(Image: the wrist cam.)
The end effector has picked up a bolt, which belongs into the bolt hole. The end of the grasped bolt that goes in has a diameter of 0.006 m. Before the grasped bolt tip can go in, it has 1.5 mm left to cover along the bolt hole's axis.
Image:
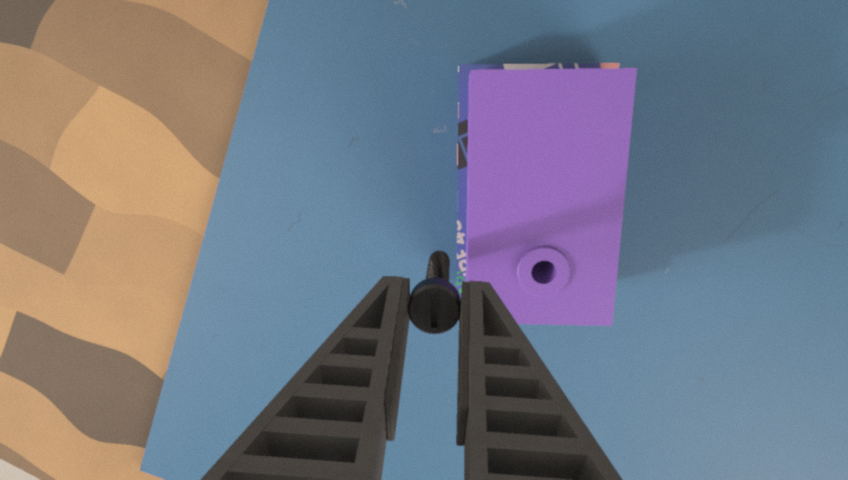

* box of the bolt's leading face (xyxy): [429, 250, 449, 269]
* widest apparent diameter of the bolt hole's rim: 25 px
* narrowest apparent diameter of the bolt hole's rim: 23 px
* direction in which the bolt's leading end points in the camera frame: [0.06, -0.26, 0.96]
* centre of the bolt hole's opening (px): (543, 272)
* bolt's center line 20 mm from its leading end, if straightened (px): (436, 284)
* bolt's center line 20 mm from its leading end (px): (436, 284)
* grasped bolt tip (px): (439, 260)
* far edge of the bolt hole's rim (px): (546, 283)
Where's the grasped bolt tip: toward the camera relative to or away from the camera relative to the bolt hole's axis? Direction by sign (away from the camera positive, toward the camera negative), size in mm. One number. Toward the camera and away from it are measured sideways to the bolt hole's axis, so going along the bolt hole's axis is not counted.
-10.4
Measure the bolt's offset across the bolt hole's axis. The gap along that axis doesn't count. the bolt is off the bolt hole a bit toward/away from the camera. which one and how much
toward, 10.4 mm
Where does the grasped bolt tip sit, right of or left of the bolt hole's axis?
left
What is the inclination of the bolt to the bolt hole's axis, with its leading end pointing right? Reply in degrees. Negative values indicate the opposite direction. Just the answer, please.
0
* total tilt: 0°
